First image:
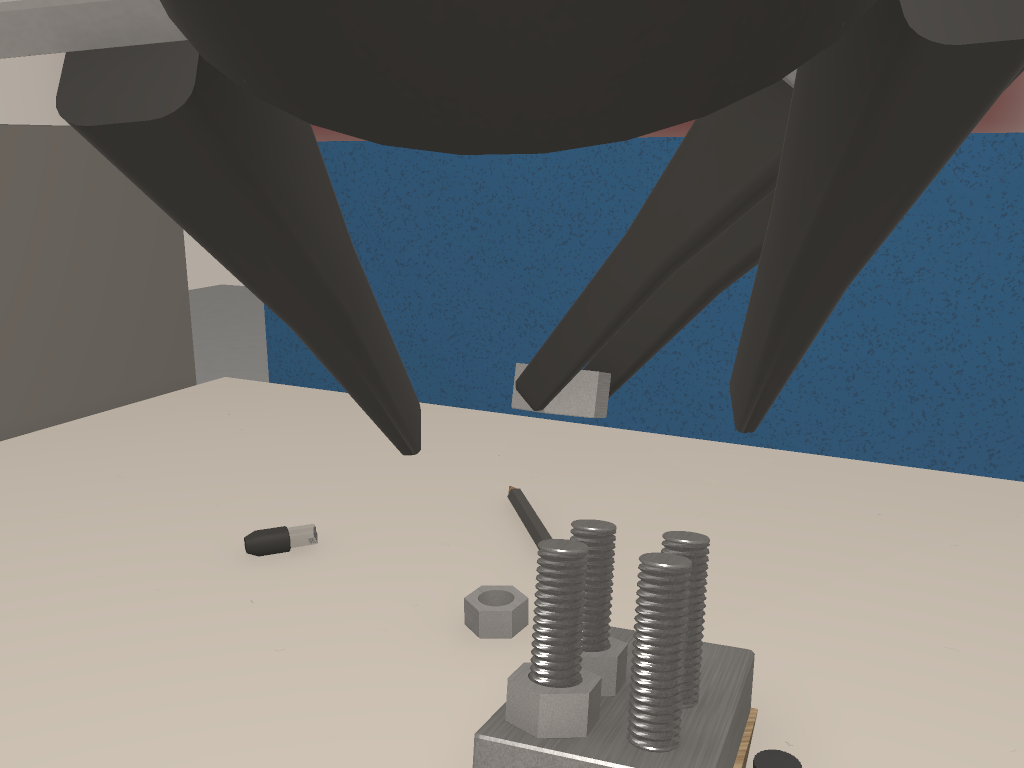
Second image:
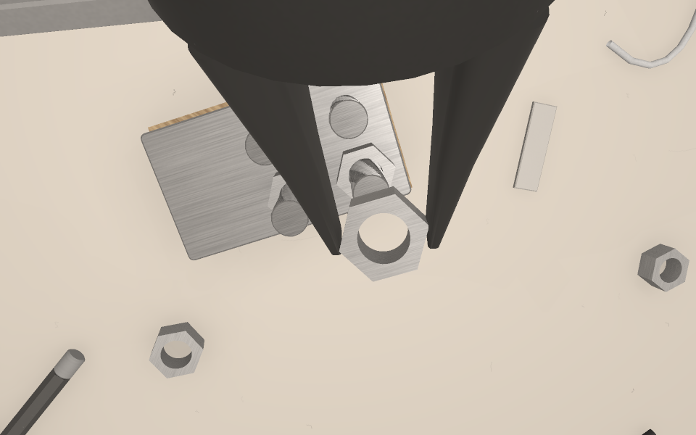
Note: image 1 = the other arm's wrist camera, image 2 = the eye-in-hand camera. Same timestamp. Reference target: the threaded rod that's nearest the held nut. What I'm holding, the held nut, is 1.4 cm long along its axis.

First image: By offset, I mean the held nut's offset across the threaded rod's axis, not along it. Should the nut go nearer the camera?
Yes
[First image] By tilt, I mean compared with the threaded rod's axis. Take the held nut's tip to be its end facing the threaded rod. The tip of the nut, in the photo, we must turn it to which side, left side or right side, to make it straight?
right
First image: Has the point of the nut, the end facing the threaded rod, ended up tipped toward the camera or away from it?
Toward the camera
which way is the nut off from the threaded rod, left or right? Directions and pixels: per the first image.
left
